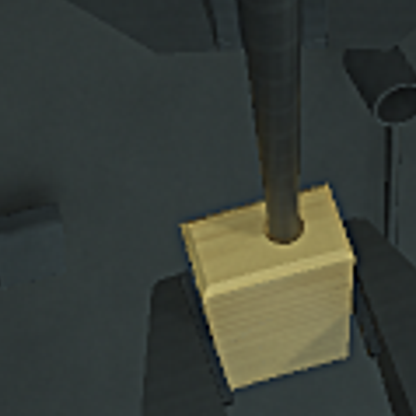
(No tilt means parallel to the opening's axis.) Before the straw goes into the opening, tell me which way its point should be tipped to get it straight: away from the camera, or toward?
Toward
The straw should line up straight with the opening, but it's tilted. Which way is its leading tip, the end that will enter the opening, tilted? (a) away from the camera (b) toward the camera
a
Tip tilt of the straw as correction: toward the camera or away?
As correction, the tip should be tilted 15.9° toward the camera.
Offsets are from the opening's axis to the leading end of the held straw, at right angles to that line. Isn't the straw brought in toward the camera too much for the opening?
Yes
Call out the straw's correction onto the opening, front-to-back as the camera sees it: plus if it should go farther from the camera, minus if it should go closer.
+2.1 mm
